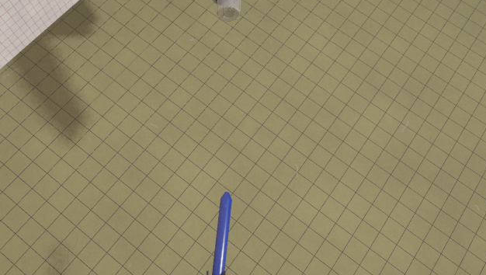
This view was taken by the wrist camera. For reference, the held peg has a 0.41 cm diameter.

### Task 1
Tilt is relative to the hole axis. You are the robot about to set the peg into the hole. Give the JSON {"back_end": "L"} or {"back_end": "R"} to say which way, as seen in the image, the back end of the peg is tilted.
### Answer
{"back_end": "L"}
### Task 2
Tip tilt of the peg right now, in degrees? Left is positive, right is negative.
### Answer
-6°
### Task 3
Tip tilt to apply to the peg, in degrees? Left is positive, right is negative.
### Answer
+6°
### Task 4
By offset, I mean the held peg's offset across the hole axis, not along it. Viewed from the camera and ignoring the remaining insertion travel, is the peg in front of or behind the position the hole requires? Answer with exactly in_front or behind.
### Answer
behind
